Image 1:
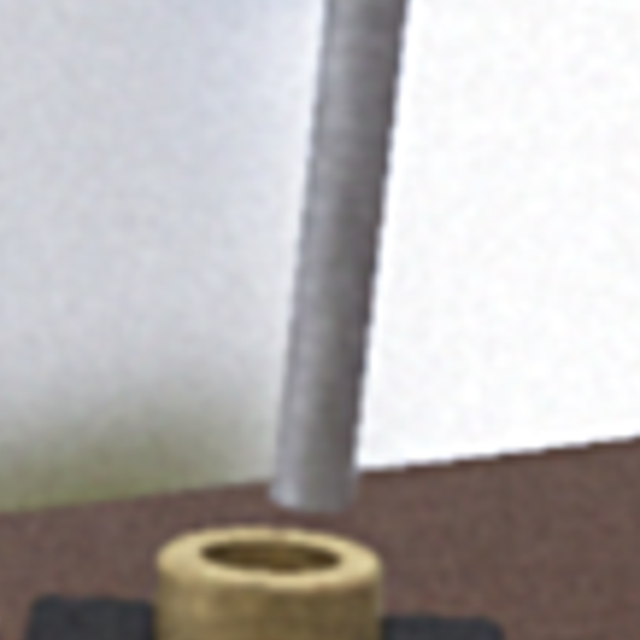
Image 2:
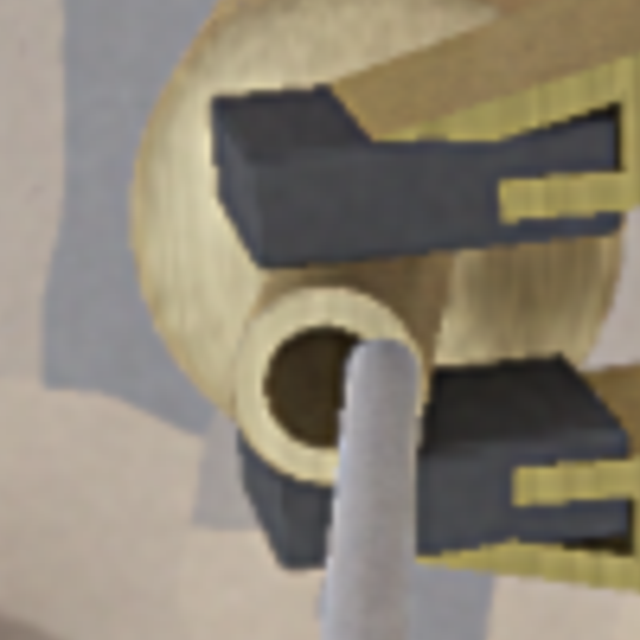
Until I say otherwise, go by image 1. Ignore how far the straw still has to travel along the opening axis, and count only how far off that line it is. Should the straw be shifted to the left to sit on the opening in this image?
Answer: Yes

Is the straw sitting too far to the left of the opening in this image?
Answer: No

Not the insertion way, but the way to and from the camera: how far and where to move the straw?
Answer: 4 mm farther from the camera

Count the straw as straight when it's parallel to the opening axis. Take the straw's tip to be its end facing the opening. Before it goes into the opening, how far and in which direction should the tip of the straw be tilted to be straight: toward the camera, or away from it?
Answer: 4° toward the camera

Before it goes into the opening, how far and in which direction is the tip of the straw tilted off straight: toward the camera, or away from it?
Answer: 4° away from the camera

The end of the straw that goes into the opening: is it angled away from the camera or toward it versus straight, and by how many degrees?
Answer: Away from the camera, 4°

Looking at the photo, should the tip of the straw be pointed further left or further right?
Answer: It should be pointed further right.
